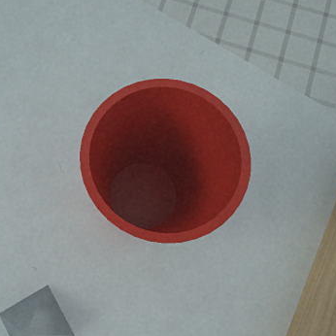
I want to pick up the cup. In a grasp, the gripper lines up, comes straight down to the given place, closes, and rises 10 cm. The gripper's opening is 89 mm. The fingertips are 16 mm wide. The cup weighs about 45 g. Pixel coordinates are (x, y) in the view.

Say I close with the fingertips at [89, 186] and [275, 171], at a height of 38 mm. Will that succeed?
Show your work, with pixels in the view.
Way in: a finger hits the cup at [85, 167].
Answer: No
